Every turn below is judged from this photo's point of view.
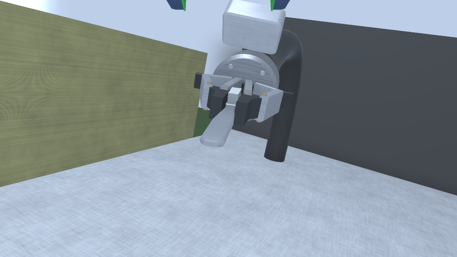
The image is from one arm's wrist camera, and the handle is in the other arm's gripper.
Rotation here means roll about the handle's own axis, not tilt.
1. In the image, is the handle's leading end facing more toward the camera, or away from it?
toward
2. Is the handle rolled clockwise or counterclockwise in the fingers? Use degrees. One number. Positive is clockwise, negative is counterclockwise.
-4
